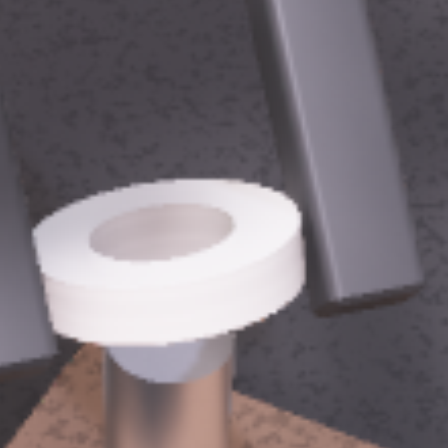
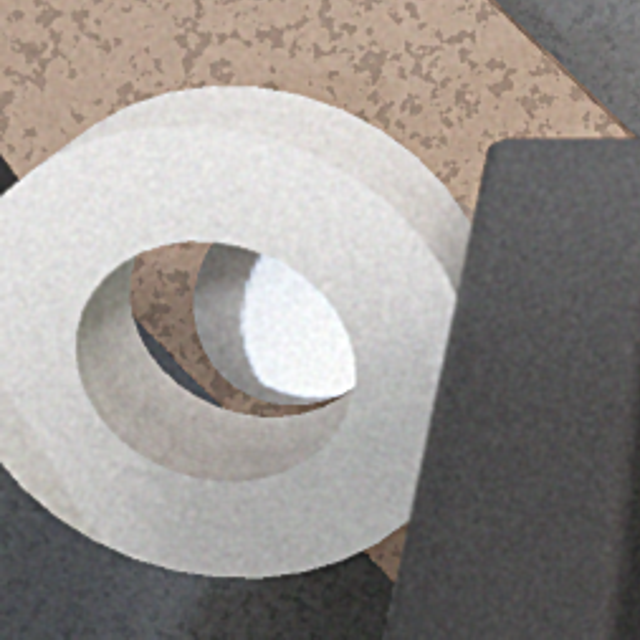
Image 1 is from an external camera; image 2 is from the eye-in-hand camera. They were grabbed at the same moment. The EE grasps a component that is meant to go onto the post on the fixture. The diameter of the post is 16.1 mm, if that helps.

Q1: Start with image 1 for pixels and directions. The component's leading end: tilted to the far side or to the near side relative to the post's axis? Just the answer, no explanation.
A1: near side
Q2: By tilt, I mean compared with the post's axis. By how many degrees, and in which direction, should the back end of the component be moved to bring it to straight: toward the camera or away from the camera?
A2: 22°, toward the camera
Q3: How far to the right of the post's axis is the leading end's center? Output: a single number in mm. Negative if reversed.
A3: -0.4
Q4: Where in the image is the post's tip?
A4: [170, 336]
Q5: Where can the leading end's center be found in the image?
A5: [168, 289]
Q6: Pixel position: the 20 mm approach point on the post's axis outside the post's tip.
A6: [174, 219]
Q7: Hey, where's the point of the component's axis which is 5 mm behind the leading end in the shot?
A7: [164, 252]
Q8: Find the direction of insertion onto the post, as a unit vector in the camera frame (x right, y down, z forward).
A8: [0.01, 0.62, 0.79]
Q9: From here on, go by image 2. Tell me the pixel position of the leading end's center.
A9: [258, 307]
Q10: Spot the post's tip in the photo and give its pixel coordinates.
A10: [297, 298]
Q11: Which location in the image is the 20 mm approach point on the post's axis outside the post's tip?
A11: [173, 326]
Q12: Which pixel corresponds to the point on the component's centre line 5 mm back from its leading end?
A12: [231, 344]
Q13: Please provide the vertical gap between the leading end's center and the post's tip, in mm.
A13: 8.3
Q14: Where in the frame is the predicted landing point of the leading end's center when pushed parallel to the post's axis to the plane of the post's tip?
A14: [303, 297]
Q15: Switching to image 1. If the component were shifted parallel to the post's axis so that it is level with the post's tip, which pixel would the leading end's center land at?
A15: [167, 337]
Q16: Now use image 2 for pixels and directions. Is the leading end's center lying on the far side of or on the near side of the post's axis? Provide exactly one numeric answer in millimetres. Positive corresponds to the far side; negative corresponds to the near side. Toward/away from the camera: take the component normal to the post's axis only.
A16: -0.4
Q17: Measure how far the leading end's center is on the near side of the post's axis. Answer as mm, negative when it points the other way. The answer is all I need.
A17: 0.4
